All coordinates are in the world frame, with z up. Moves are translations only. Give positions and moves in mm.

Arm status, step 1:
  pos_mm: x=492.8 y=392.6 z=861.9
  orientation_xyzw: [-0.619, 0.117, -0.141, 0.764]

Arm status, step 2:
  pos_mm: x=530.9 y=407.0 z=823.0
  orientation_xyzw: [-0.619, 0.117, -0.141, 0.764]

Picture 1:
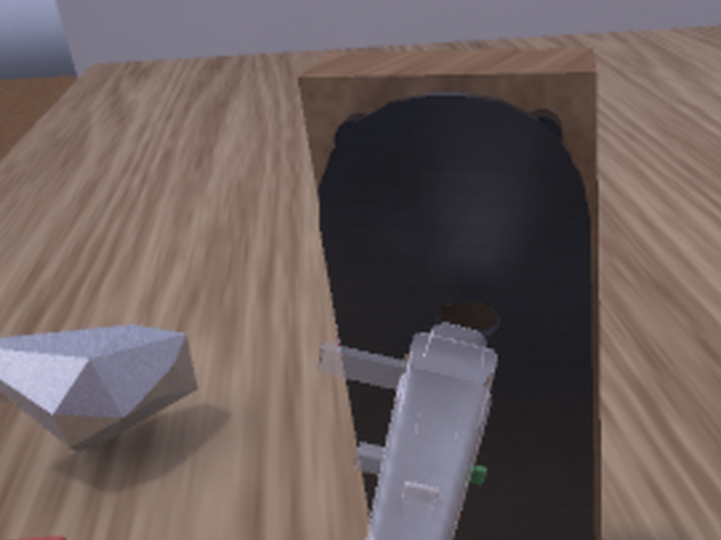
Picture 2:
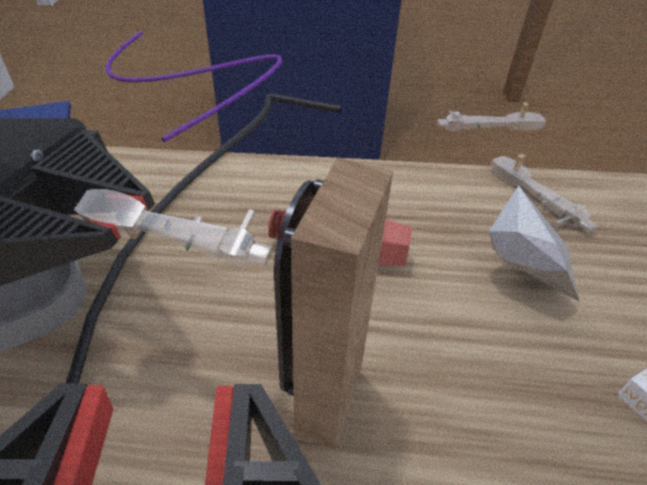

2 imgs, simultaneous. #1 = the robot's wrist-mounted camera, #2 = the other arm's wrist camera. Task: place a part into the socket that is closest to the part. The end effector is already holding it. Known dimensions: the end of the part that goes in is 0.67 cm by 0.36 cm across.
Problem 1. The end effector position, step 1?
x=492.8 y=392.6 z=861.9
